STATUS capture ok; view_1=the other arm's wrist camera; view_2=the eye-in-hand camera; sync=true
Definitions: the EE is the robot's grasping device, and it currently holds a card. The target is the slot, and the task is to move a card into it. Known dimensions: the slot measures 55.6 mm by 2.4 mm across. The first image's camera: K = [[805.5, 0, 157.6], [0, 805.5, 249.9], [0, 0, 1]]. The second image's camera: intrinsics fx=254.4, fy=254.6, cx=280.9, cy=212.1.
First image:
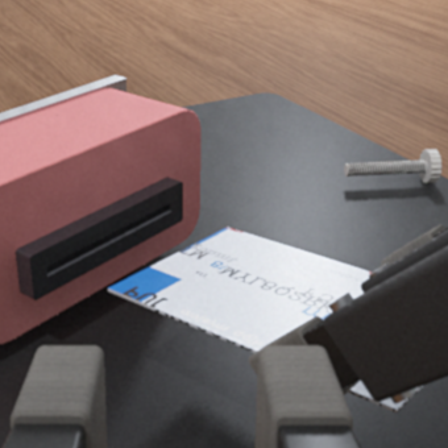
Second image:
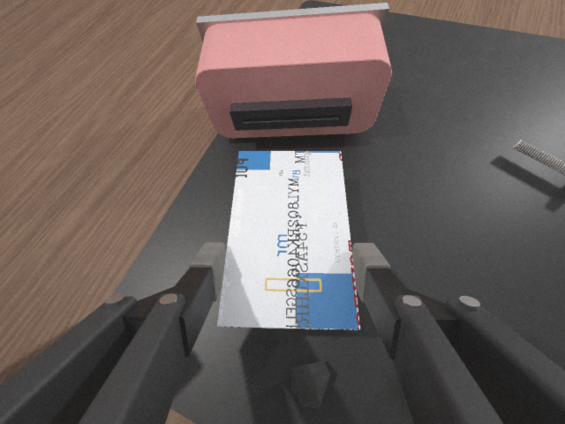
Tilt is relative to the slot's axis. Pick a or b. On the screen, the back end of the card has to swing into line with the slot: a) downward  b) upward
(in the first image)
a
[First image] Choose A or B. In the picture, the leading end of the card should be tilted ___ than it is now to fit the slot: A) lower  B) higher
B
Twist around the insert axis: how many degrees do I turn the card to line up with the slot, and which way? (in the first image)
3°, counterclockwise
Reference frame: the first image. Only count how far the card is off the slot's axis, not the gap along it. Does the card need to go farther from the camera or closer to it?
Farther from the camera, by 1.5 mm.
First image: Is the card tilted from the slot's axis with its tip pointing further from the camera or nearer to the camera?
Further
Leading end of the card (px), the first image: (171,256)
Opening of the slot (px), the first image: (113,236)
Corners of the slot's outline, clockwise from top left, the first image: (47,267), (170,204), (170,210), (48,274)
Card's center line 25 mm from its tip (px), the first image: (239,281)
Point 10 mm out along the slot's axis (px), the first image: (137,246)
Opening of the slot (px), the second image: (290,119)
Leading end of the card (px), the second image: (289,151)
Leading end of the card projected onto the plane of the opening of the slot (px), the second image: (289,116)
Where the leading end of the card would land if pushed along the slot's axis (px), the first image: (112,231)
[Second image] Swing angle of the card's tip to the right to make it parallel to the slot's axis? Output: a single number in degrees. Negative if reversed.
0
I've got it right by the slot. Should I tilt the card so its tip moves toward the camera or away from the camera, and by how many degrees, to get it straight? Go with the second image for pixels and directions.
Tip toward the camera, 3°
